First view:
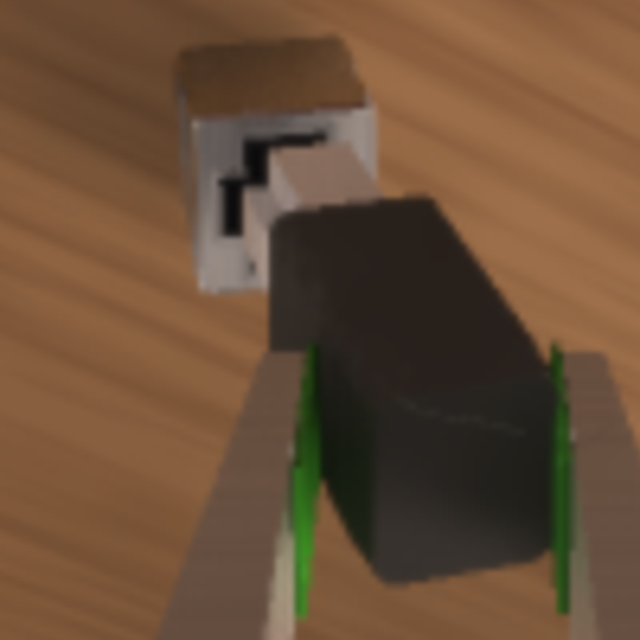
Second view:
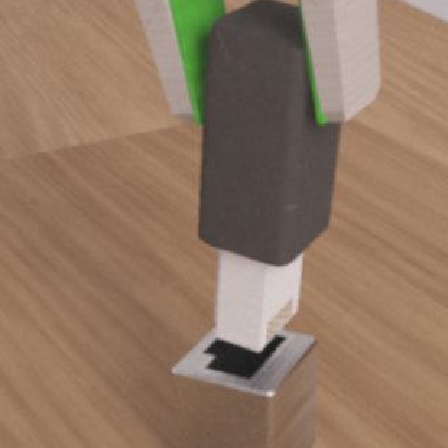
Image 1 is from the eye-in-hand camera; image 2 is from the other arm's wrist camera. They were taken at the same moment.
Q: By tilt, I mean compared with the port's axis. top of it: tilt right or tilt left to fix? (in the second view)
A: left
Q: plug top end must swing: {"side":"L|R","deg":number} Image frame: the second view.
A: {"side":"L","deg":5}
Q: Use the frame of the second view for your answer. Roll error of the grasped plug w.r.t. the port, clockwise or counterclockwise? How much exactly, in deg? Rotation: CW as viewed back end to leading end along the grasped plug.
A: clockwise, 1 degree
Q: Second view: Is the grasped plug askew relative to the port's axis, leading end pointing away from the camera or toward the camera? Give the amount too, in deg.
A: away, 4 degrees
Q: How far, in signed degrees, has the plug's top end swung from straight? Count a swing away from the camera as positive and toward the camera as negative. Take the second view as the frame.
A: -4°
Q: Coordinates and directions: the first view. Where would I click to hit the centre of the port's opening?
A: (288, 201)
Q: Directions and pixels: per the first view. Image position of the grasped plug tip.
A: (308, 209)
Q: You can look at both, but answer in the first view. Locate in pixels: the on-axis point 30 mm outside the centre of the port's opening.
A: (338, 361)
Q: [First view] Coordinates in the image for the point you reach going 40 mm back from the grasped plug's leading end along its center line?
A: (447, 449)
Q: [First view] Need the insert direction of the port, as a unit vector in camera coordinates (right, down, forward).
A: [-0.22, -0.27, 0.94]
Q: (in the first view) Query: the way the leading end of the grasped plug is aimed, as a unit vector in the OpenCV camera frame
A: [-0.32, -0.28, 0.90]
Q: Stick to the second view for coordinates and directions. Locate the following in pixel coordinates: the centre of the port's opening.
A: (247, 352)
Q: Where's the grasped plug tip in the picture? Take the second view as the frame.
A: (257, 325)
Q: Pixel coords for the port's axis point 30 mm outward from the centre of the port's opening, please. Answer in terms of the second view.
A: (242, 156)
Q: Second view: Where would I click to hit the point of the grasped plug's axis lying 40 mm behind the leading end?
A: (279, 55)
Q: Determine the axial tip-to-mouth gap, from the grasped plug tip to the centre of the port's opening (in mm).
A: 4.4 mm
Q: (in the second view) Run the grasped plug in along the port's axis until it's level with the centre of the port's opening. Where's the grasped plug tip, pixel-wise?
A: (257, 351)
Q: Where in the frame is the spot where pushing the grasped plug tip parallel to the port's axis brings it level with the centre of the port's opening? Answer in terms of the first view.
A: (302, 189)
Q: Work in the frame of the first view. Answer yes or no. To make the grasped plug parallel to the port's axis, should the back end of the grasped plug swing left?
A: yes
